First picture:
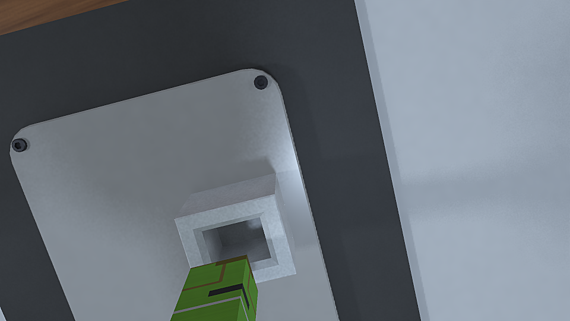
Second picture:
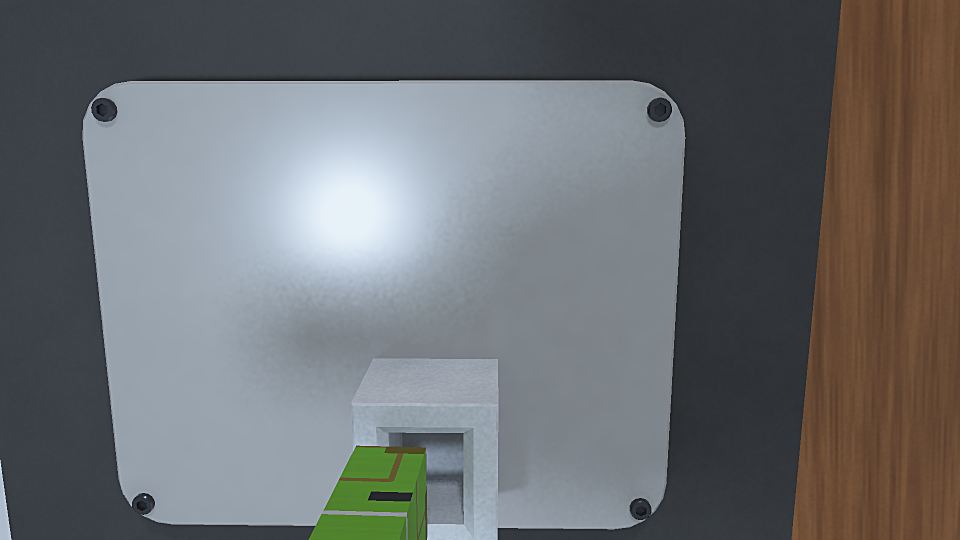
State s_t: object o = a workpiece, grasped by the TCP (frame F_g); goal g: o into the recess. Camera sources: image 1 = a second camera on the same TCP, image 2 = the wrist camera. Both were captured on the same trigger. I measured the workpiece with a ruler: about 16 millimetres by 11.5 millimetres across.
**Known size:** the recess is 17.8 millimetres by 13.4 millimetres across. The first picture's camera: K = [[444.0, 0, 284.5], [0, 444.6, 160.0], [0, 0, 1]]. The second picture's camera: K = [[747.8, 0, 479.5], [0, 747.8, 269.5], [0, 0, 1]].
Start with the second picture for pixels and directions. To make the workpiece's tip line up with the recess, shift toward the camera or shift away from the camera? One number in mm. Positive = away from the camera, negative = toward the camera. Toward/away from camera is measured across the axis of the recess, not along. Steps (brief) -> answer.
The second picture: tip at (392, 489), recess at (425, 484)
The first picture: tip at (224, 278), recess at (236, 247)
Let g be the gap along the axis, d the offset away from the second picture's camera, and s the offset to the right in the second picture
s ≈ -5.3 mm
In the second picture it looks 1.8 mm out along the axis: 0.47 g + 0.88 d + 0.04 s = 1.8
In the first picture it looks 8.9 mm out along the axis: 0.42 g - 0.24 d - 0.88 s = 8.9
Solving: g = 8.7 mm, d = -2.4 mm
Answer: 2.4
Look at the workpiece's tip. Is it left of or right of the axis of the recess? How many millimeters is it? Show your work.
Tip at (392, 489), recess at (425, 484)
Gap along the axis ≈ 8.8 mm
Pushed straight in, it lands at (399, 465)
Its miss has a component of 29.7 px left
Scale that way ≈ 5.62 px/mm
Offset = 29.7 / 5.62 = 5.3 mm
Answer: left, 5.3 mm
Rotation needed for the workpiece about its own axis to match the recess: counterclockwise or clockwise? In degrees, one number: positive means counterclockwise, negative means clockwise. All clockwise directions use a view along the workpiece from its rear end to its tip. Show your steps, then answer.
Across its tip, its midline runs from (362, 488) to (423, 490)
Matched to the recess, that would run from (362, 488) to (423, 490)
So it's rolled about 0°
Answer: 0
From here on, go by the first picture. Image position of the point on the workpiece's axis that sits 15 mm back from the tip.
(217, 309)
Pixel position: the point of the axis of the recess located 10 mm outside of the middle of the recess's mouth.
(232, 262)
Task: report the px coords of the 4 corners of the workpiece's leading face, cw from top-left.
(194, 268), (245, 256), (255, 288), (205, 299)
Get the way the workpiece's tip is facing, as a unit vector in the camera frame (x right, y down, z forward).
[-0.01, -0.25, 0.97]
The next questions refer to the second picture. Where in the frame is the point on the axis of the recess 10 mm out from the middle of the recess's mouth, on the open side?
(420, 513)
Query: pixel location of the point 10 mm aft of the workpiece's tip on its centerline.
(381, 521)
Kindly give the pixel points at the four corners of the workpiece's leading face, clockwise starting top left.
(361, 447), (422, 449), (423, 530), (364, 528)
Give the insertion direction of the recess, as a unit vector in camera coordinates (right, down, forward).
[0.02, -0.20, 0.98]
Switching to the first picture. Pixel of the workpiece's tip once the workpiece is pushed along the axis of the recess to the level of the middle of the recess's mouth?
(228, 264)
